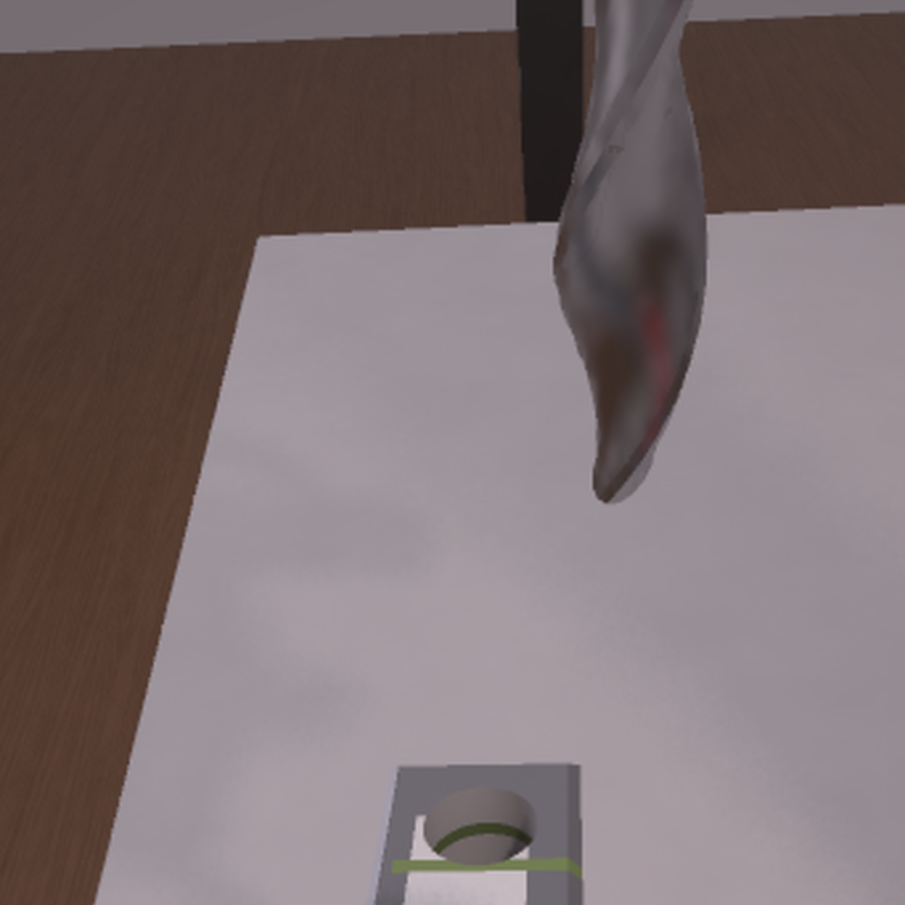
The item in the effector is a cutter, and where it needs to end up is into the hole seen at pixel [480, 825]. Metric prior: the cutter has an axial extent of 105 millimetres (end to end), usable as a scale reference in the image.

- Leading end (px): (624, 459)
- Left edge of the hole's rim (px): (422, 827)
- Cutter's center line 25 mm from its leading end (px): (635, 95)
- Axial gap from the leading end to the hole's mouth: 27.3 mm
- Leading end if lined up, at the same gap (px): (449, 539)
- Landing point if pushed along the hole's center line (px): (617, 735)
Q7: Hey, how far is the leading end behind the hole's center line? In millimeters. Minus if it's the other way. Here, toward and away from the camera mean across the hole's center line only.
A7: +12.6
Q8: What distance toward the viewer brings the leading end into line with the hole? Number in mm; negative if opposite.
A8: +12.6
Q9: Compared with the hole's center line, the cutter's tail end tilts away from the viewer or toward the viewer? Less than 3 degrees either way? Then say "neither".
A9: Toward
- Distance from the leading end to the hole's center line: 18.3 mm
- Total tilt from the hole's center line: 18.4 degrees
